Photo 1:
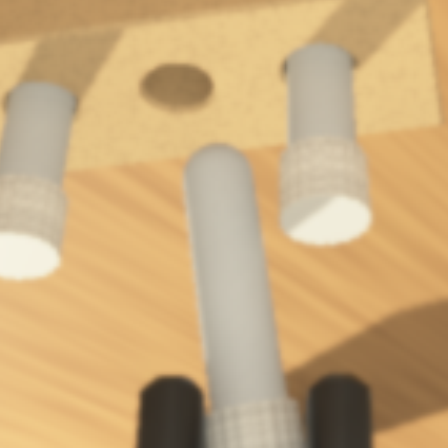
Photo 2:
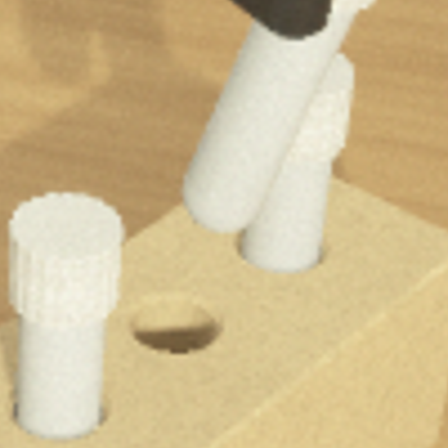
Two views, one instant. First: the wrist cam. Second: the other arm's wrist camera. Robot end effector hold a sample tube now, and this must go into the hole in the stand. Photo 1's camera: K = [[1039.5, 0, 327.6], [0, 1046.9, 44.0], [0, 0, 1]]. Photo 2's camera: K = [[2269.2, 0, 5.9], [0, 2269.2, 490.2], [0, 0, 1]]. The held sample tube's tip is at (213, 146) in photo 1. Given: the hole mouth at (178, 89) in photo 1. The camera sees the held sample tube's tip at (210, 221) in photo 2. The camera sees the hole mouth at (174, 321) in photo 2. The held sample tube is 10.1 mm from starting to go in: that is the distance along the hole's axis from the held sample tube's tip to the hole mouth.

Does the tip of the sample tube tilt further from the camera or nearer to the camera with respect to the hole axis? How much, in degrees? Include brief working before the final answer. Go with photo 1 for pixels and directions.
If it were straight, the sample tube would be seen about 54° from end-on
It's seen about 67° from end-on
Its rear end leans 67 - 54 = 13° further from the camera, so its tip points nearer to the camera
Answer: 13° nearer
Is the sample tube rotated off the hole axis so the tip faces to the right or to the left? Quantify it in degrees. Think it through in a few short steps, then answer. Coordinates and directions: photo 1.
Tip at (213, 146)
30 mm back along its center line: (247, 396)
If it were straight, that would be at (202, 382)
The difference has a component of 48.4 px to the right
At about 9.33 px/mm, that's 48.4 / 9.33 = 5.2 mm
Its rear end leans asin(5.2 / 30) = 10° that way, so its tip points to the left
Answer: 10° left
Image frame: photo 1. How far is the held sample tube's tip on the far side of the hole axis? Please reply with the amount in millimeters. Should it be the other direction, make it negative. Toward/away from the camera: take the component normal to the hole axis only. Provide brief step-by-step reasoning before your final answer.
Photo 1: tip at (213, 146), hole at (178, 89)
Photo 2: tip at (210, 221), hole at (174, 321)
Let g be the gap along the axis, d the offset away from photo 1's camera, and s the offset to the right in photo 1
s ≈ 4.8 mm
In photo 1 it looks 6.7 mm out along the axis: 0.78 g + 0.62 d - 0.01 s = 6.7
In photo 2 it looks 10.6 mm out along the axis: 0.79 g - 0.49 d + 0.38 s = 10.6
Solving: g = 10.0 mm, d = -1.7 mm
Answer: -1.7
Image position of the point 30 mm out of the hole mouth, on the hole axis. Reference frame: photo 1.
(162, 300)
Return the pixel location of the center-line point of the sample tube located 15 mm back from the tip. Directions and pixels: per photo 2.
(261, 110)
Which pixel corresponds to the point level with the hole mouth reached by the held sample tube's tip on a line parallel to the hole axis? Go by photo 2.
(202, 298)
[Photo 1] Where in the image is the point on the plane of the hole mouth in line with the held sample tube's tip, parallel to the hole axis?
(216, 82)
